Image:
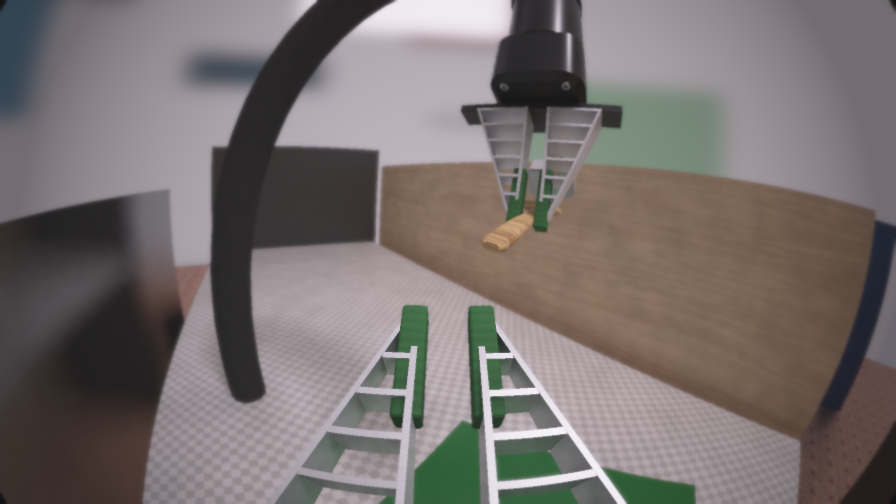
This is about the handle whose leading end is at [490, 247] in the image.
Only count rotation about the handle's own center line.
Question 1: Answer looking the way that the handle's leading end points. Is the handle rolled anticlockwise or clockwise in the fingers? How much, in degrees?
11 deg anticlockwise
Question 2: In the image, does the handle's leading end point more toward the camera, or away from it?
toward
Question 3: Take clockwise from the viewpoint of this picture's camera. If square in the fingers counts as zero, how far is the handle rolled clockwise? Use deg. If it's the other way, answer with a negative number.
11
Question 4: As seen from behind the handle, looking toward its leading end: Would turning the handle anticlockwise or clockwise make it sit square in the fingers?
clockwise
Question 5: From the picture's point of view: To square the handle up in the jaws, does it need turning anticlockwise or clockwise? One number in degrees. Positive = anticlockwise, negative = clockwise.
11
